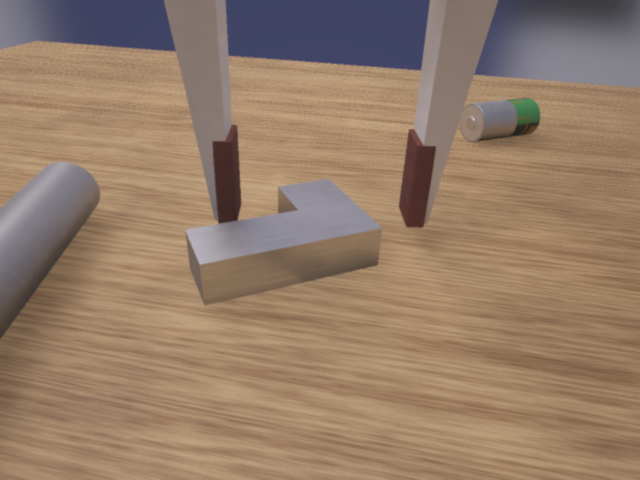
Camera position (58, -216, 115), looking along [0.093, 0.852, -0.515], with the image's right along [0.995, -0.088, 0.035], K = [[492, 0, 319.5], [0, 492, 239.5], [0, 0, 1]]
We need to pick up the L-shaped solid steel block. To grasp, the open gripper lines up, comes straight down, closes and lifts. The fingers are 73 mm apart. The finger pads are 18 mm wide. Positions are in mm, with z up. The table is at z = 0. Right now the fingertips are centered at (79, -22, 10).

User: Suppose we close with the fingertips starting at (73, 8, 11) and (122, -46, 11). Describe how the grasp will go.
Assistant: It slips out as the fingers close.
